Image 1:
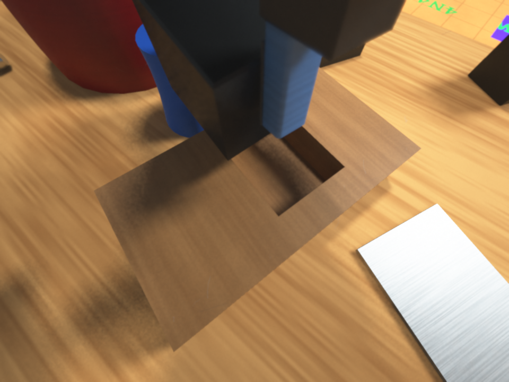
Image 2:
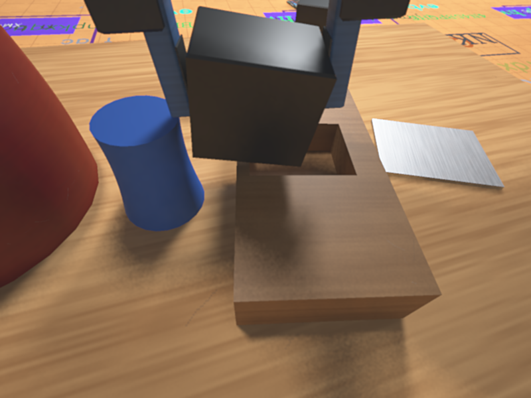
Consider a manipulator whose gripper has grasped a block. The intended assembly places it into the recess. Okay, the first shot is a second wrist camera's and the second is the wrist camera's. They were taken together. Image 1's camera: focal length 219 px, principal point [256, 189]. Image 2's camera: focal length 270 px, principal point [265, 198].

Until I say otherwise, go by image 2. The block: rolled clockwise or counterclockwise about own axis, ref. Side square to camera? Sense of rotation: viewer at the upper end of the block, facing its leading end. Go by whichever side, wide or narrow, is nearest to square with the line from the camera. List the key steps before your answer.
Across its leading end, its midline runs from [198, 130] to [294, 140]
Square to the camera, that would run from [199, 127] to [294, 144]
So it's rolled about 6° counterclockwise
Answer: counterclockwise
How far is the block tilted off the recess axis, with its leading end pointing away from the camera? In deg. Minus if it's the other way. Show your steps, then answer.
Leading end at [247, 135]
30 mm back along its center line: [258, 65]
If it were straight, that would be at [248, 61]
The difference has a component of 2.0 px closer to the camera
At about 1.48 px/mm, that's 2.0 / 1.48 = 1.4 mm
Its upper end leans asin(1.4 / 30) = 3° that way, so its leading end points farther from the camera
Answer: 3
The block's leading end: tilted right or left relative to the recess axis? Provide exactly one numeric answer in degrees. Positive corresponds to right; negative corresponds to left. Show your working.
Leading end at [247, 135]
30 mm back along its center line: [258, 65]
If it were straight, that would be at [248, 61]
The difference has a component of 11.3 px right
At about 3.09 px/mm, that's 11.3 / 3.09 = 3.7 mm
Its upper end leans asin(3.7 / 30) = 7° that way, so its leading end points left
Answer: -7
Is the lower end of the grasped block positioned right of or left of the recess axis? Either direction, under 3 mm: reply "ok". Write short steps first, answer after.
Leading end at [247, 135], recess at [298, 146]
Gap along the axis ≈ 11.5 mm
Pushed straight in, it lands at [247, 156]
Its miss has a component of 49.6 px left
Scale that way ≈ 2.19 px/mm
Offset = 49.6 / 2.19 = 22.6 mm
Answer: left
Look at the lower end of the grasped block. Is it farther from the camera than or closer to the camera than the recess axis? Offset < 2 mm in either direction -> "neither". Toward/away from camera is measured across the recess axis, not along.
closer
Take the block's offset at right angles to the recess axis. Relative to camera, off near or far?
Near
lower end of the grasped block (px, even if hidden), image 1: [230, 104]
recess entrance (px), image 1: [277, 151]
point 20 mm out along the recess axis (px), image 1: [282, 118]
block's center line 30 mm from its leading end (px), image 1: [222, 34]
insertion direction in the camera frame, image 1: [-0.02, 0.41, 0.91]
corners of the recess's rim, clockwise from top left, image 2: [248, 122], [338, 123], [357, 175], [249, 175]
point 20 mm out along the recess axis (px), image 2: [306, 109]
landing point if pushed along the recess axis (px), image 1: [233, 123]
